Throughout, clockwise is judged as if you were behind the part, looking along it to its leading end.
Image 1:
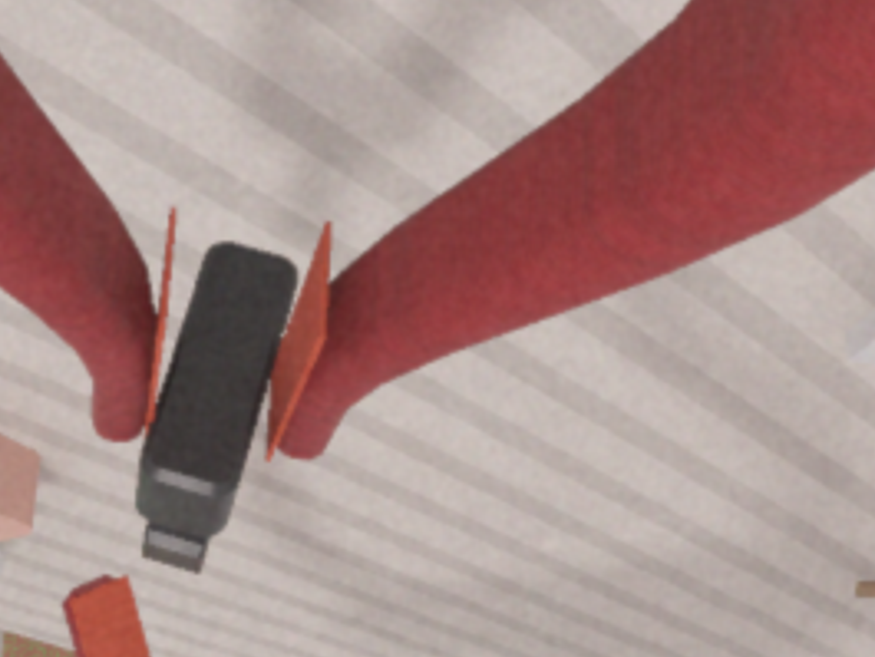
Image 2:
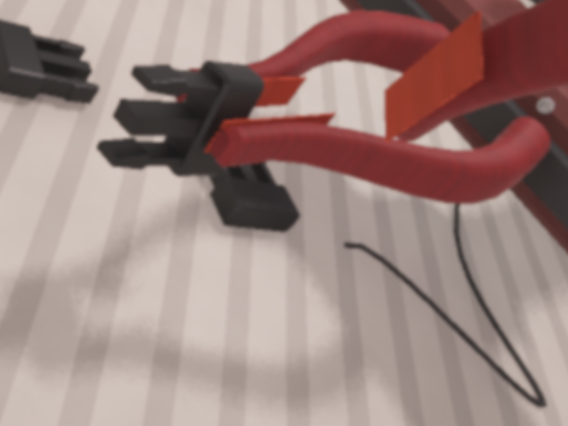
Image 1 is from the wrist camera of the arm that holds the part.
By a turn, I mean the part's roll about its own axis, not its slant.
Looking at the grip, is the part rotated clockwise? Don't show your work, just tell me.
yes
